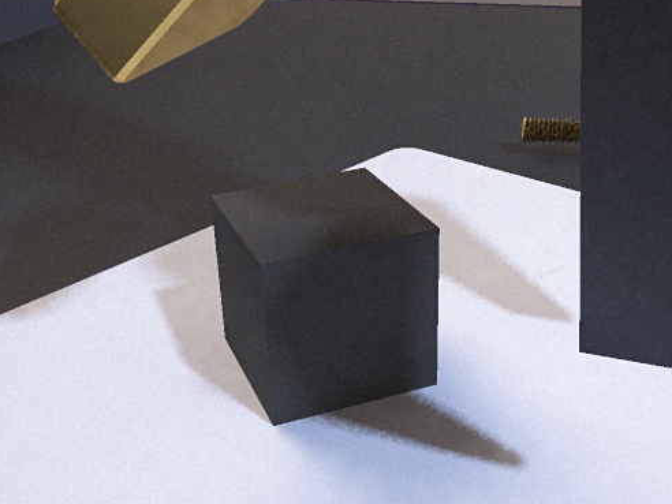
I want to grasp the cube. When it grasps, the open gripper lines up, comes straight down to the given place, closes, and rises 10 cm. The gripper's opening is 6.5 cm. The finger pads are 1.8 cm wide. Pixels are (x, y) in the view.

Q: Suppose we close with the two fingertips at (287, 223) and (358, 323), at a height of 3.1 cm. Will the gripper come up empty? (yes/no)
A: no
